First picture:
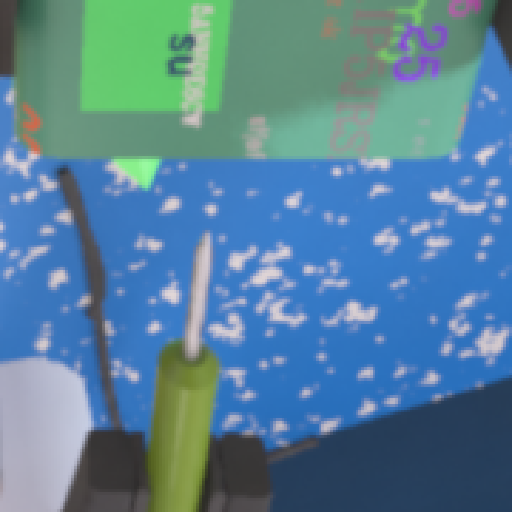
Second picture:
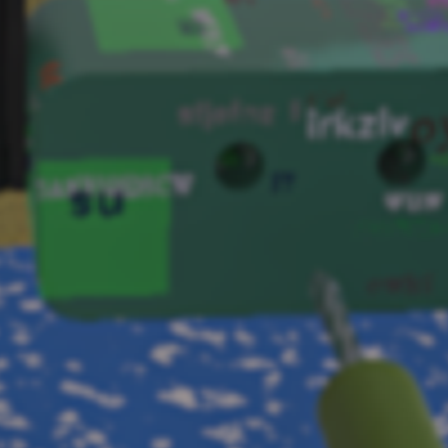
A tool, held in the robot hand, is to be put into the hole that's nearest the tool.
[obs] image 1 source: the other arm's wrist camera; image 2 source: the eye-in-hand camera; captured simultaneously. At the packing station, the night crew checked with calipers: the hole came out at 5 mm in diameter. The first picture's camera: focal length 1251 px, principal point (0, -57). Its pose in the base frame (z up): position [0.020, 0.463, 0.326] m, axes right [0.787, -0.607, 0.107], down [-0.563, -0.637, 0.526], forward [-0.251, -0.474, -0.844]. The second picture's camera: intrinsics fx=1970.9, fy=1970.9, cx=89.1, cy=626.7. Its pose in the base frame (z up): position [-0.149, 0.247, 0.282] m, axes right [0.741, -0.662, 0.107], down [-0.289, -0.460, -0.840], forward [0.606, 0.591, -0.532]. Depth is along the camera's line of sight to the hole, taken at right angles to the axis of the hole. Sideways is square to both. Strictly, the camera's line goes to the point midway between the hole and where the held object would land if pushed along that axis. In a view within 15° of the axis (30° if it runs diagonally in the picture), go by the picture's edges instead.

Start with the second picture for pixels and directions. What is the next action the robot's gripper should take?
Move the tool 3.1 mm left and 2.9 mm to the near side. Then guide it straight in.
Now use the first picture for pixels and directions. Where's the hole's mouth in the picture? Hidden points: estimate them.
(191, 101)
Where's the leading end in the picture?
(207, 231)
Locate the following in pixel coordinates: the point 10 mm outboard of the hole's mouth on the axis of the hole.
(184, 168)
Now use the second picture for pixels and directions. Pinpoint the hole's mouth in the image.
(239, 166)
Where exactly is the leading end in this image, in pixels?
(316, 268)
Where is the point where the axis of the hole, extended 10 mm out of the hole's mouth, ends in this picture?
(254, 205)
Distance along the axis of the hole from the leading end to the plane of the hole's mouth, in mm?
21.8 mm
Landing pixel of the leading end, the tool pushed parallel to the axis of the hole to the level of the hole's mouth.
(279, 180)
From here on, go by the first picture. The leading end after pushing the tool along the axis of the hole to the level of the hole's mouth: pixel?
(224, 93)
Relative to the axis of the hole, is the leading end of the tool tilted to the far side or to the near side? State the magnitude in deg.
1° to the near side
